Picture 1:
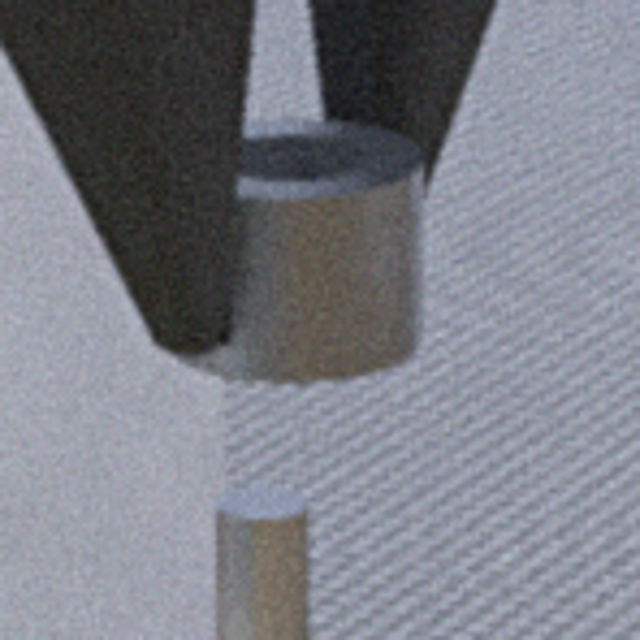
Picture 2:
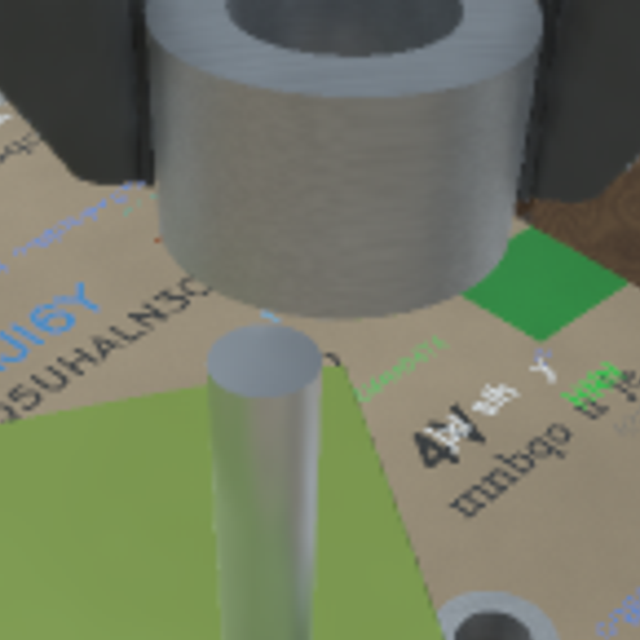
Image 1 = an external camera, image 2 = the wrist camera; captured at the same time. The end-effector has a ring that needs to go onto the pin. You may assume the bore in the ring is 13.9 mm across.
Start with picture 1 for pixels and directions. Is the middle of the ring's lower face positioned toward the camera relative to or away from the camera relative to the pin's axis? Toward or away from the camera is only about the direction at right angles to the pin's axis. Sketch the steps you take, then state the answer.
Picture 1: leading end at (291, 341), pin at (262, 502)
Picture 2: leading end at (334, 216), pin at (264, 359)
Let g be the gap along the axis, d the offset away from picture 1's camera, and s the offset to the right in picture 1
s ≈ 2.7 mm
In picture 1 it looks 14.2 mm out along the axis: 0.93 g + 0.36 d = 14.2
In picture 2 it looks 4.7 mm across the axis (right is positive): 0.86 d + 0.51 s = 4.7
Solving: g = 13.8 mm, d = 3.9 mm
Final answer: Away

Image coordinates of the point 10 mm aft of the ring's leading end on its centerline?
(291, 232)

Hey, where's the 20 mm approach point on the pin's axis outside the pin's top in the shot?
(261, 286)

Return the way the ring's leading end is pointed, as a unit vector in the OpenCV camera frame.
[0.00, 0.88, 0.47]

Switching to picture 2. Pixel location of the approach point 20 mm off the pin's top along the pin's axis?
(263, 137)

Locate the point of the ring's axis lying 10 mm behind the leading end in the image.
(340, 93)

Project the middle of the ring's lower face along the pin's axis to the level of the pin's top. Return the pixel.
(328, 362)

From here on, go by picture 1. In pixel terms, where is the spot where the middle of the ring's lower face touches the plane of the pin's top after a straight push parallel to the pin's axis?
(292, 486)
